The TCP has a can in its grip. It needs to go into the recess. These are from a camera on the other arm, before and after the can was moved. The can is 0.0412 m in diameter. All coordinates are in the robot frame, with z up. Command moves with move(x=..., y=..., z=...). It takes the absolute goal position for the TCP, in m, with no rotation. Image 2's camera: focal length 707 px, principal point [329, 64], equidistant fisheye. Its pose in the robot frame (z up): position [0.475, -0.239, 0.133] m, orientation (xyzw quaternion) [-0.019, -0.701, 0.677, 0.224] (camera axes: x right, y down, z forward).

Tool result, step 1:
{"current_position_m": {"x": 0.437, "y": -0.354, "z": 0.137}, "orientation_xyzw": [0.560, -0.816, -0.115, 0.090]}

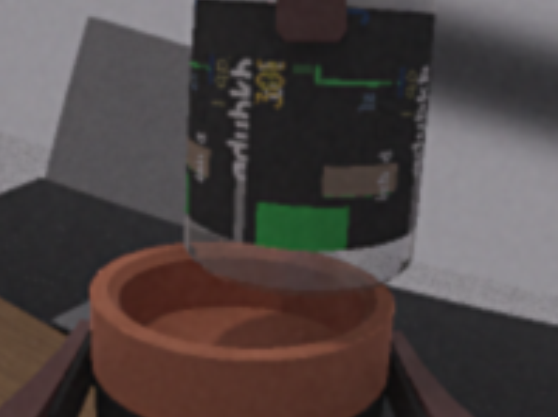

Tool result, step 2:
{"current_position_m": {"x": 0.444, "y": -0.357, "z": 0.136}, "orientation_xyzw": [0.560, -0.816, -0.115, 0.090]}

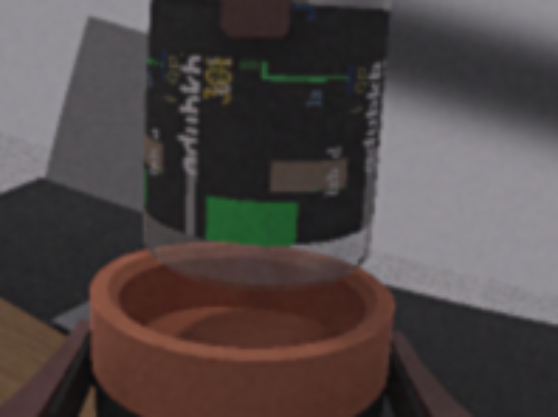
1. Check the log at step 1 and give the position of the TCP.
{"x": 0.437, "y": -0.354, "z": 0.137}
